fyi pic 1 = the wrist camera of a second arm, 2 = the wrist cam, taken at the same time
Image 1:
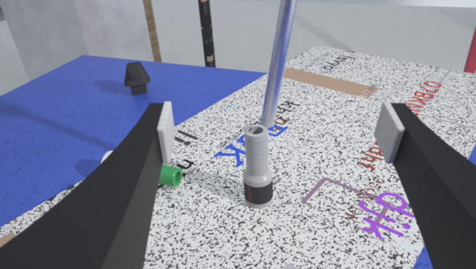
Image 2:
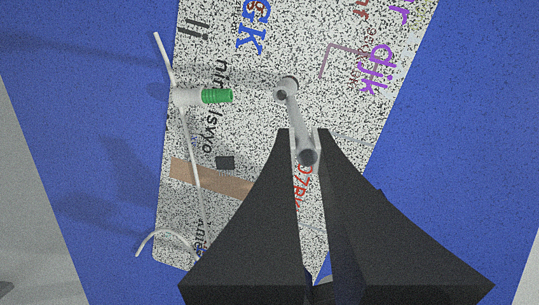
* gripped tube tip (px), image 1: (267, 123)
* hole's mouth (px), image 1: (256, 130)
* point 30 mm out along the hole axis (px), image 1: (254, 87)
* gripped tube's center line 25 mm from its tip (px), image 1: (273, 87)
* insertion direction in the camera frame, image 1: [0.06, 0.85, 0.53]
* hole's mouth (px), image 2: (281, 95)
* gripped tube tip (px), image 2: (290, 100)
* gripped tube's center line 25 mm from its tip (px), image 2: (292, 106)
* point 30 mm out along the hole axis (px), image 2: (275, 102)
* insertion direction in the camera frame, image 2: [0.17, -0.36, 0.92]
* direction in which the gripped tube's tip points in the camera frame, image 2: [0.00, -0.36, 0.93]
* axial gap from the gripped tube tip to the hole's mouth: 8.2 mm
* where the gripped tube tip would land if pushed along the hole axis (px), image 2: (291, 98)
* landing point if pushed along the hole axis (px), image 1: (267, 134)
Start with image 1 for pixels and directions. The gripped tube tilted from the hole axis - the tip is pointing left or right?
left
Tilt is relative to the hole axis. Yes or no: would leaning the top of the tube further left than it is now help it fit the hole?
yes
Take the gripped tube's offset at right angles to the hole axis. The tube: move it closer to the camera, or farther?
Farther
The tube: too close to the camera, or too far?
Too close
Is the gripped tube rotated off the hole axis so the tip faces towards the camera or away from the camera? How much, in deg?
3° away
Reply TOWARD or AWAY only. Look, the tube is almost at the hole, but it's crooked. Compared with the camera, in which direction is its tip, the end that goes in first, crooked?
AWAY
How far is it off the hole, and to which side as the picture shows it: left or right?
7.2 mm to the right
